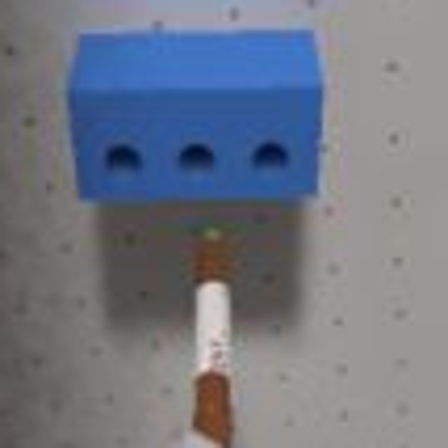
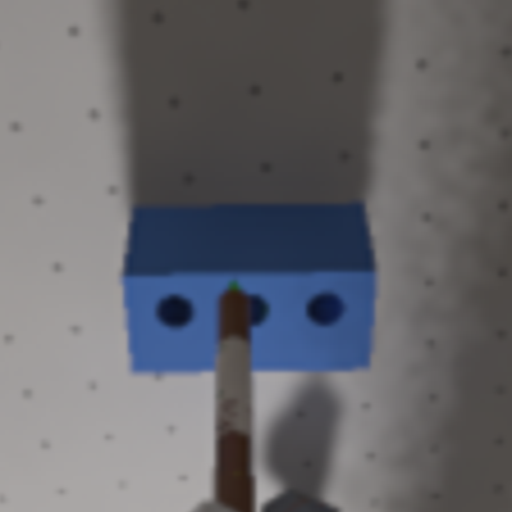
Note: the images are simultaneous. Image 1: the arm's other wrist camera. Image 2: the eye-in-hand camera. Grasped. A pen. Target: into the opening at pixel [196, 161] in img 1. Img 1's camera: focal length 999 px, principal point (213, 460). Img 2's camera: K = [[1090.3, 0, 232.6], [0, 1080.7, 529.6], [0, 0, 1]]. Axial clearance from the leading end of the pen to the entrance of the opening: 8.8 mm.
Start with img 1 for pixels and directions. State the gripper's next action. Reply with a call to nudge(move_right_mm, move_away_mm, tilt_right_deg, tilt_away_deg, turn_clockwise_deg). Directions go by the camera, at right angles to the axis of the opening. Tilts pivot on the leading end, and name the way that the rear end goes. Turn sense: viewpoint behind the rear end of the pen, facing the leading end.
nudge(-4.0, -13.0, 0, 0, 0)
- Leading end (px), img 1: (212, 230)
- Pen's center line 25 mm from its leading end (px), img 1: (212, 289)
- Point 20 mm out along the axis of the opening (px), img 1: (195, 204)
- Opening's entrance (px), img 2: (250, 310)
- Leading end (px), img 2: (233, 280)
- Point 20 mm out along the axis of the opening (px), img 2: (251, 359)
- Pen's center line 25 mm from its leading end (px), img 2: (234, 344)
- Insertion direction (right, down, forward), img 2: [0.00, -0.69, 0.73]
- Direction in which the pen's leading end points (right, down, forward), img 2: [0.00, -0.69, 0.73]
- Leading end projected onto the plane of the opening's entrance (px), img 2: (233, 260)
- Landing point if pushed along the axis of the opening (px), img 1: (212, 211)
